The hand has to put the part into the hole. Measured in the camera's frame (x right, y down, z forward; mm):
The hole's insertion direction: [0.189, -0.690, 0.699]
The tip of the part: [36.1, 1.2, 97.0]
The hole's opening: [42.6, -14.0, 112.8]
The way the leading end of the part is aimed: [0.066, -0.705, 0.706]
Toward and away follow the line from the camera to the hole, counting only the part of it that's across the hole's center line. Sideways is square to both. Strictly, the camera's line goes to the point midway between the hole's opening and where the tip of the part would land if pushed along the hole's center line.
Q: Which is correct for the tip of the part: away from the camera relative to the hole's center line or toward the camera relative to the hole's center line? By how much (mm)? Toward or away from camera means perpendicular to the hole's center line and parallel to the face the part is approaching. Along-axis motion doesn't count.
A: 1.0 mm toward
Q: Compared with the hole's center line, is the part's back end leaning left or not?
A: No
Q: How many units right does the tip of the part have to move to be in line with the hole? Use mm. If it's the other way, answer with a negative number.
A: 2.0
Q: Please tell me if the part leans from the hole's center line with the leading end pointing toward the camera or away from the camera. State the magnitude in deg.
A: 3° toward
